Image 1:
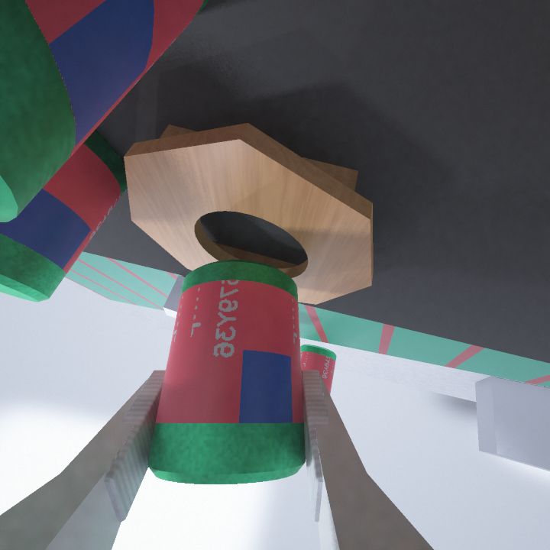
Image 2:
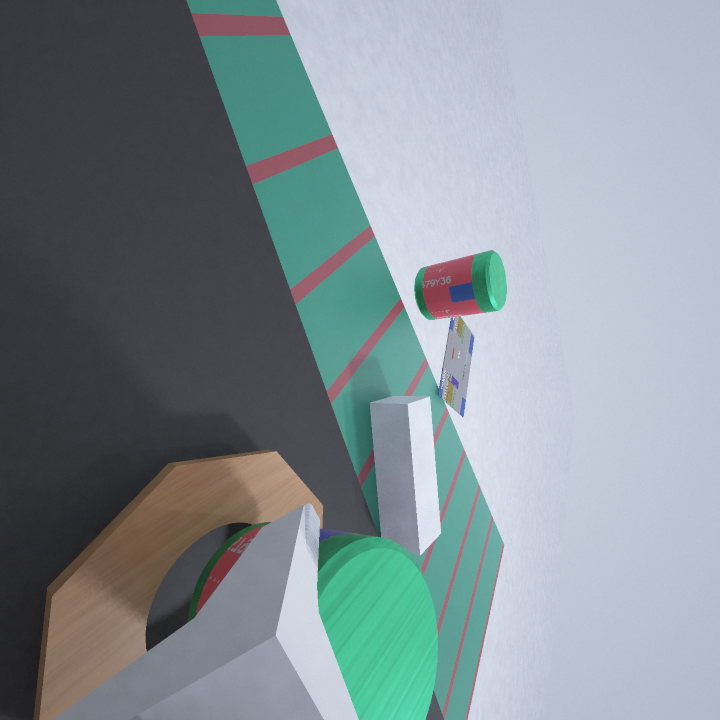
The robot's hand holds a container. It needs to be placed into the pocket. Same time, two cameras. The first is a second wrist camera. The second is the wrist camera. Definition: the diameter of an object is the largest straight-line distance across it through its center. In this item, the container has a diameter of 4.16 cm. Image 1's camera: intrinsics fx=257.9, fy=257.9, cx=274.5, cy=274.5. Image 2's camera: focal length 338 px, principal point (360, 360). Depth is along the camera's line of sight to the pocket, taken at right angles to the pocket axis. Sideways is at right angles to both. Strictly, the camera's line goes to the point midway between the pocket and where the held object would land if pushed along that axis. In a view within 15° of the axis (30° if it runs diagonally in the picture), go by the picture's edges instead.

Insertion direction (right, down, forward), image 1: [0.27, -0.87, 0.42]
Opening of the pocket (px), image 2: (221, 595)
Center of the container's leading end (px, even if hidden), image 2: (257, 594)
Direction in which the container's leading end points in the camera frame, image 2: [-0.64, 0.28, 0.71]
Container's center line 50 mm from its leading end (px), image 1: (230, 445)
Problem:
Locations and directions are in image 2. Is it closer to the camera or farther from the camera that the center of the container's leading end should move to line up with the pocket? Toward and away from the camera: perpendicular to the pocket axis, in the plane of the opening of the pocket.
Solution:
Closer
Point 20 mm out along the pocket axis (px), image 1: (232, 299)
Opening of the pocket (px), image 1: (250, 251)
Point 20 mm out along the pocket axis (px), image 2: (257, 622)
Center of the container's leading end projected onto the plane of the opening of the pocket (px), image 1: (251, 259)
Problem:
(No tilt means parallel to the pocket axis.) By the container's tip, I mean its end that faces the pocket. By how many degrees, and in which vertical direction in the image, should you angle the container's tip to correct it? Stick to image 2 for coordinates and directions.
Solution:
2° up
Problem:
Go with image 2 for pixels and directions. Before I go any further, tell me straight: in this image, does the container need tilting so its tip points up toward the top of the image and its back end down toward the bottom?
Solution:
Yes
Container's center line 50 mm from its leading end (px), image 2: (360, 647)
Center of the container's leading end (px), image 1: (241, 286)
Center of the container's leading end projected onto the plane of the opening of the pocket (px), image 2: (236, 580)
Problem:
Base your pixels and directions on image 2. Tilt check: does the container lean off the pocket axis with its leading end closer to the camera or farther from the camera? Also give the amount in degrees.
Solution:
Farther, 16°
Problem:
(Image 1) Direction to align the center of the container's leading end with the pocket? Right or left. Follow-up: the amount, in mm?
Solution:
Left, 1.4 mm
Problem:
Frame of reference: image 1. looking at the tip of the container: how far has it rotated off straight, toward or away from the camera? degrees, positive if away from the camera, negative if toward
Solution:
+7°
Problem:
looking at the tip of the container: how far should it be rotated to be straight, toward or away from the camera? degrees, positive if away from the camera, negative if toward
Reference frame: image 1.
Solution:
-7°
